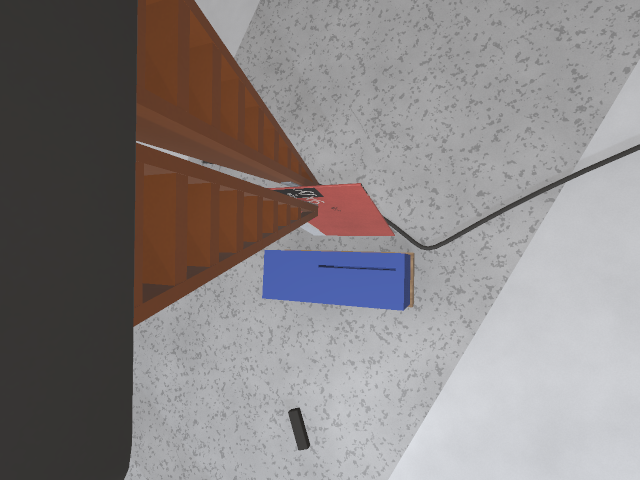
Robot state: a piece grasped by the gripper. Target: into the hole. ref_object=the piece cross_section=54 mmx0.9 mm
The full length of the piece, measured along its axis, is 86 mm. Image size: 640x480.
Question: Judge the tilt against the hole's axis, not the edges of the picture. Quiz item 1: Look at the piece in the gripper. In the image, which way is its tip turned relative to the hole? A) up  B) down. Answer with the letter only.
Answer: B

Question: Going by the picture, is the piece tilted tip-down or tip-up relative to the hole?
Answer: tip-down

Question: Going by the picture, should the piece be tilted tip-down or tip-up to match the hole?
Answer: tip-up

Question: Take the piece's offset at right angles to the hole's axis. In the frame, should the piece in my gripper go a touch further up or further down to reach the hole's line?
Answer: down

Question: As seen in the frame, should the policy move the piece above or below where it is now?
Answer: Below
